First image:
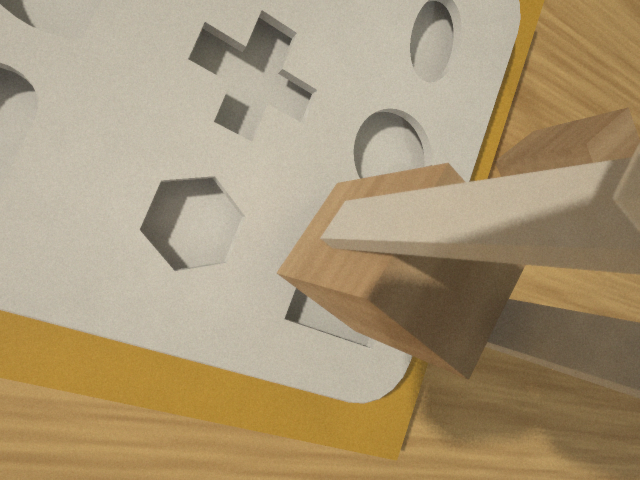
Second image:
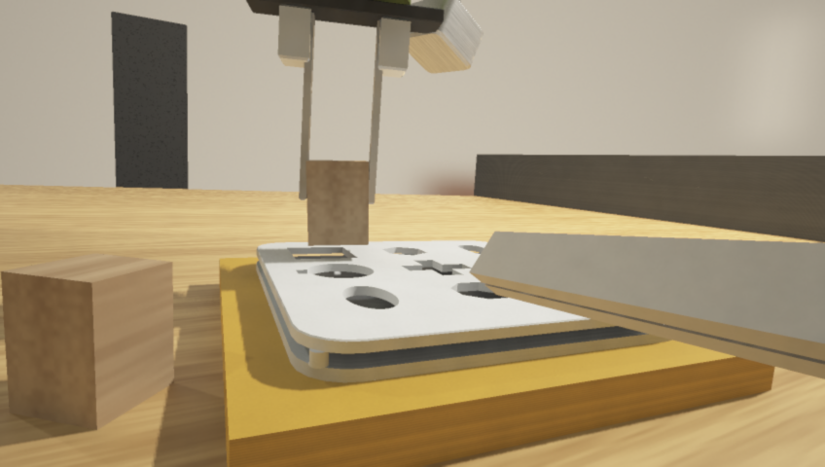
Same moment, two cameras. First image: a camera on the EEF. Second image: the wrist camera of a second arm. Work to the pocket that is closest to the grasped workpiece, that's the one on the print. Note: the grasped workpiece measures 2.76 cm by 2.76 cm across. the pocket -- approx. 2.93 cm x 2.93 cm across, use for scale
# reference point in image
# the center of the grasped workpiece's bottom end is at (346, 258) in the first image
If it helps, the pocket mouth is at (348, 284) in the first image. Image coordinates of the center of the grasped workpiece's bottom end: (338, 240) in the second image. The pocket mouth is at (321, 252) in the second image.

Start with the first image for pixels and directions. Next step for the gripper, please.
Swing the grasped workpiece's rear end 3.1 degrees toward the camera, pivoting on its leading end. Turn it 14.2 degrees counterclockwise, as seen from its rear end. Move the grasped workpiece 7 mm down in the image and 6 mm away from the camera. Then push it straight in.
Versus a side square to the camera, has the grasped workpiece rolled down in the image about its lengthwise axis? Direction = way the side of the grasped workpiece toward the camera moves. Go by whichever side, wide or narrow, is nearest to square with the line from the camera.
No
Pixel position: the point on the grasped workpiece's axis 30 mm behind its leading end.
(426, 269)
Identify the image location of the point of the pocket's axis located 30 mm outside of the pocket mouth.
(415, 301)
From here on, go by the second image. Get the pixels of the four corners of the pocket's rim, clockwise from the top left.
(286, 247), (342, 246), (357, 257), (295, 259)
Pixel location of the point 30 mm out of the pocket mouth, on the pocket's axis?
(323, 192)
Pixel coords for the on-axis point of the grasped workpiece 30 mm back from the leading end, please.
(337, 178)
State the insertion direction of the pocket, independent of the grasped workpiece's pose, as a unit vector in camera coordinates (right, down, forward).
[-0.06, 0.99, 0.13]
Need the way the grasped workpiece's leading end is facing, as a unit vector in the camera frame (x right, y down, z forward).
[-0.01, 0.99, 0.16]
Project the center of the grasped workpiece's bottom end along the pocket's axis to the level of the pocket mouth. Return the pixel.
(338, 254)
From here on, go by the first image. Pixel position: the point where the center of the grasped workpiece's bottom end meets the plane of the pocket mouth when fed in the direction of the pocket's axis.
(333, 256)
